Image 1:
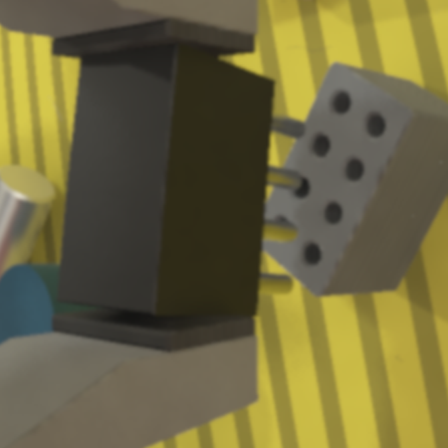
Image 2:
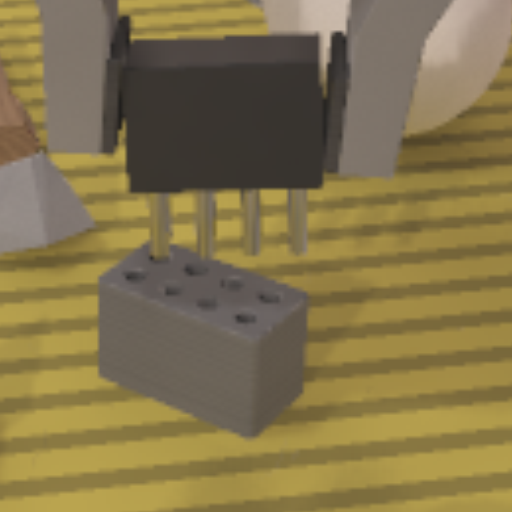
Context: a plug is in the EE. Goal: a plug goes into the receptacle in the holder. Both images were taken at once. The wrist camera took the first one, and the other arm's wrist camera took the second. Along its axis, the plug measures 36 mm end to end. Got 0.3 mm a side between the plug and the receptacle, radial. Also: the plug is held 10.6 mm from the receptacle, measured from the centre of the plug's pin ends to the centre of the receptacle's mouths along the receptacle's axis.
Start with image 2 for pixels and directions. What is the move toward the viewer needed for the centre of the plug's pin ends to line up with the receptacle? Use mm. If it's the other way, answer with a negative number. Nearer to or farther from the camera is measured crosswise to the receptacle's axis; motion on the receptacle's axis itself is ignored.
-3

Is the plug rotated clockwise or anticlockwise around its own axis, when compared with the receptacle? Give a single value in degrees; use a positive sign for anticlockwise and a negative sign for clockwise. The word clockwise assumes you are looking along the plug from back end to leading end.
+30

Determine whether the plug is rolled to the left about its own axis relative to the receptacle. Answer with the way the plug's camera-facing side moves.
No

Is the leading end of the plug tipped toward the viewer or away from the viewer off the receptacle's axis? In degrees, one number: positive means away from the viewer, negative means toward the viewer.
-9

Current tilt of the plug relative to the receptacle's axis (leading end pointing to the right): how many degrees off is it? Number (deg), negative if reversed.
+4

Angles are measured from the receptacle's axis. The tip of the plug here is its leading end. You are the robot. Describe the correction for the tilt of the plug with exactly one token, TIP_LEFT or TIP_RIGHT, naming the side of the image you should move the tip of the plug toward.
TIP_LEFT
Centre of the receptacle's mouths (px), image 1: (325, 179)
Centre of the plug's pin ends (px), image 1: (269, 205)
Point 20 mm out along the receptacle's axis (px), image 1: (240, 172)
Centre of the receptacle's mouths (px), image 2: (202, 285)
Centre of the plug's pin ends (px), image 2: (229, 244)
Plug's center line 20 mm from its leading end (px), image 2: (225, 137)
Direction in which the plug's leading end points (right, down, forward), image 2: [0.08, 0.91, 0.41]
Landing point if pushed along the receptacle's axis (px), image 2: (227, 294)
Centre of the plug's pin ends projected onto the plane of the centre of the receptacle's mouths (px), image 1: (312, 207)

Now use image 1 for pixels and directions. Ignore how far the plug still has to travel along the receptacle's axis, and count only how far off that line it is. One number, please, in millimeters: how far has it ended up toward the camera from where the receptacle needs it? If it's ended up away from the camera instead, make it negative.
-2 mm

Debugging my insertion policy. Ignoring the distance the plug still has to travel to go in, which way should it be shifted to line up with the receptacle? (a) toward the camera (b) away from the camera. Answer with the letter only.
a
